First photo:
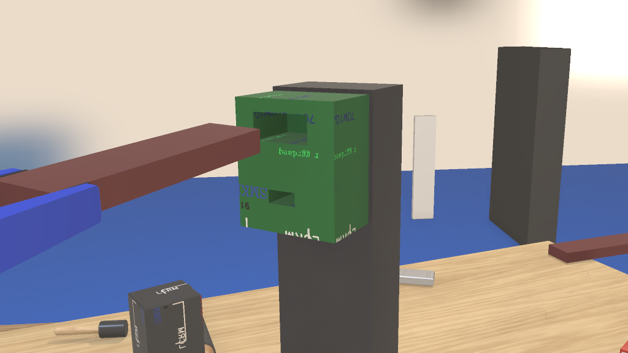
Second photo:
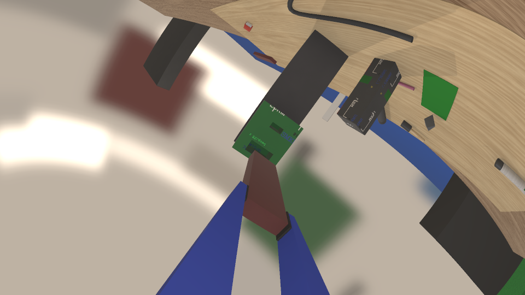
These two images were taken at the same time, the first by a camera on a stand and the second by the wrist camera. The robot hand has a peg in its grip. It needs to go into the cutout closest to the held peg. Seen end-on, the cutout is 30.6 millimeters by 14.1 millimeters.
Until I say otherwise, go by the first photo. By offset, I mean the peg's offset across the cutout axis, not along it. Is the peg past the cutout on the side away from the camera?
Yes

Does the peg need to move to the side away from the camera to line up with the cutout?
No

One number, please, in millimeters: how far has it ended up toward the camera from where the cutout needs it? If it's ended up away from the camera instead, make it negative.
-3.9 mm

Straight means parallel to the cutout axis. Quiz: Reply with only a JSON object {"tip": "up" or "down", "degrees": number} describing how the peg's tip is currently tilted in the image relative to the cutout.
{"tip": "up", "degrees": 2}

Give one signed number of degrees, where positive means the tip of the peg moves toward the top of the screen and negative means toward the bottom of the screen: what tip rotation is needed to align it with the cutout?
-2

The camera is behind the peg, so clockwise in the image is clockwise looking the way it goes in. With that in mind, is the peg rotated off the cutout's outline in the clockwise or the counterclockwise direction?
It's rotated off in the clockwise direction.

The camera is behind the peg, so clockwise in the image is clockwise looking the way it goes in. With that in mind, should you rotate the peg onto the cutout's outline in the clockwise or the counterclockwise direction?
Rotate it in the counterclockwise direction.

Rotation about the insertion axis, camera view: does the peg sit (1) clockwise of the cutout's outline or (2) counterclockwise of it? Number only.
1
